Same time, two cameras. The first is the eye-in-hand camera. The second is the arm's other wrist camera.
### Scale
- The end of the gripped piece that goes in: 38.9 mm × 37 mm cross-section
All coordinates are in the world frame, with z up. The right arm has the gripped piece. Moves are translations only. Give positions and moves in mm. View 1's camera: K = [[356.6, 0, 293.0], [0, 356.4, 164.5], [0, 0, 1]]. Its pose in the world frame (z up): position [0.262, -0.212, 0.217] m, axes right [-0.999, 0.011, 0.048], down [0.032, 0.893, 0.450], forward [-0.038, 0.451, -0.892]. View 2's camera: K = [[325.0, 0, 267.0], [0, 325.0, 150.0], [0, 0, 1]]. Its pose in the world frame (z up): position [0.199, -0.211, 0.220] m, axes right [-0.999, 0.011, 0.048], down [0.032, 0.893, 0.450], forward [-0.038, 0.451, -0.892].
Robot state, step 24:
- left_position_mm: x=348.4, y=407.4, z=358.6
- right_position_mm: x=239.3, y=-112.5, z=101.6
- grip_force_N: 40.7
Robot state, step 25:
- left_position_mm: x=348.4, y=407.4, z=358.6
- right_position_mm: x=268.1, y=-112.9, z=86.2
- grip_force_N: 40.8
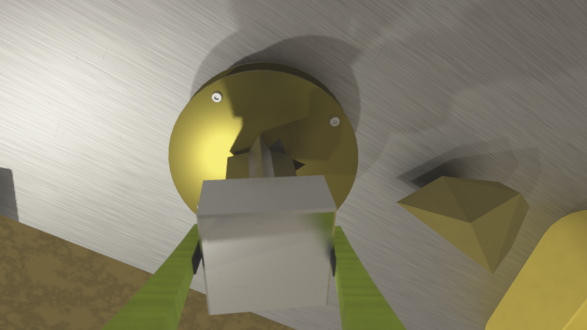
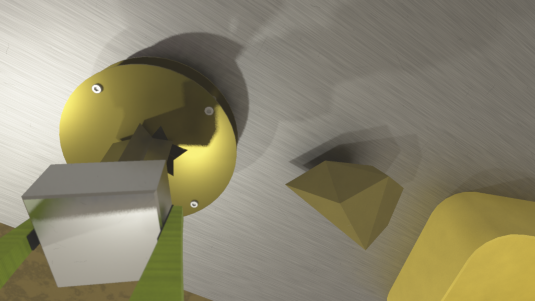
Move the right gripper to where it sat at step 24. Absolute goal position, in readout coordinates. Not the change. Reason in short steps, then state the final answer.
Now at x=268.1, y=-112.9, z=86.2
Move by x=-28.8, y=0.4, z=15.4
x: 268.1 - 28.8 = 239.3
y: -112.9 + 0.4 = -112.5
z: 86.2 + 15.4 = 101.6
=> x=239.3, y=-112.5, z=101.6
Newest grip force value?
40.8 N
